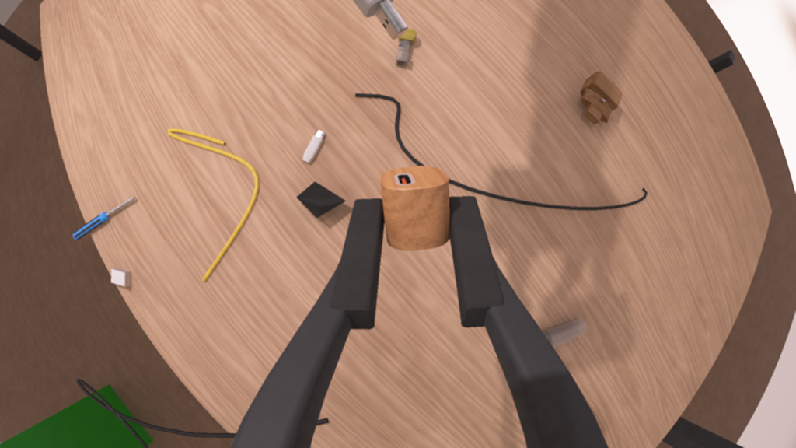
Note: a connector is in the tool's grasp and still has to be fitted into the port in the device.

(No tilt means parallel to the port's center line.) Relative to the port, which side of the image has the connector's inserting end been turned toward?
Right
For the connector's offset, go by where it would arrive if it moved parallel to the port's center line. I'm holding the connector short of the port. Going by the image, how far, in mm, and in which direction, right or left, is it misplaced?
2 mm, right
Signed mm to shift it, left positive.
2 mm
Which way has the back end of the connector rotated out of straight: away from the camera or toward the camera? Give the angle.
Toward the camera, 3°
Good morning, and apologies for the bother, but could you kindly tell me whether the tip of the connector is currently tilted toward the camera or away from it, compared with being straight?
Away
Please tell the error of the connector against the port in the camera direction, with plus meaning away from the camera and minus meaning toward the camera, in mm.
-12 mm
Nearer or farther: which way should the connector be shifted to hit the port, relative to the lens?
Farther
